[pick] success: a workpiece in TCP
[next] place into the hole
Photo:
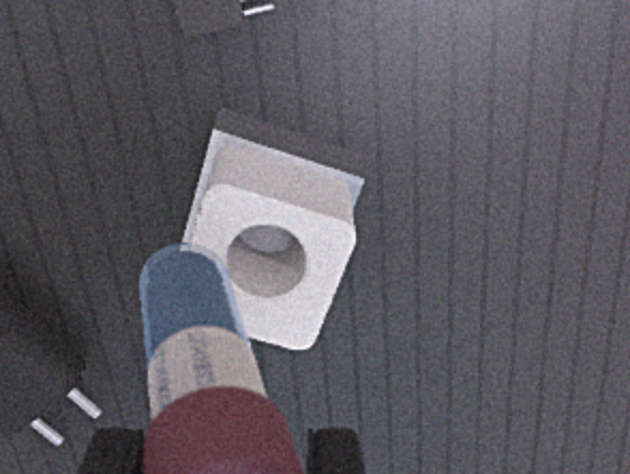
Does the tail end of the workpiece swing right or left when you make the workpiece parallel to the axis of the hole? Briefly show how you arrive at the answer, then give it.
Tip at (184, 281)
50 mm back along its center line: (219, 457)
If it were straight, that would be at (136, 464)
The difference has a component of 81.0 px right
At about 7.87 px/mm, that's 81.0 / 7.87 = 10.3 mm
Its tail end leans asin(10.3 / 50) = 12° that way, so its tip points left
Answer: left
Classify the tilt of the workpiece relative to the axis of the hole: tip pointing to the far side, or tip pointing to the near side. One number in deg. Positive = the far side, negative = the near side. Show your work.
If it were straight, the workpiece would be seen about 29° from end-on
It's seen about 27° from end-on
Its tail end leans 29 - 27 = 2° to the near side, so its tip points to the far side
Answer: 2
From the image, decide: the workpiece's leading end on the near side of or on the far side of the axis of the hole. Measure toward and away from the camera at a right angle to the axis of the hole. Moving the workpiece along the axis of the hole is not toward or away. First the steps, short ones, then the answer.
Tip at (184, 281), hole at (266, 263)
Gap along the axis ≈ 45.4 mm
Pushed straight in, it lands at (208, 188)
Its miss has a component of 64.0 px to the near side
Scale that way ≈ 3.89 px/mm
Offset = 64.0 / 3.89 = 16.5 mm
Answer: near side
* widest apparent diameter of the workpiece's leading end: 80 px
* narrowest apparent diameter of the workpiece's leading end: 71 px
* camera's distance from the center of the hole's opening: 19.1 cm
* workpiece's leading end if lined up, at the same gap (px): (258, 368)
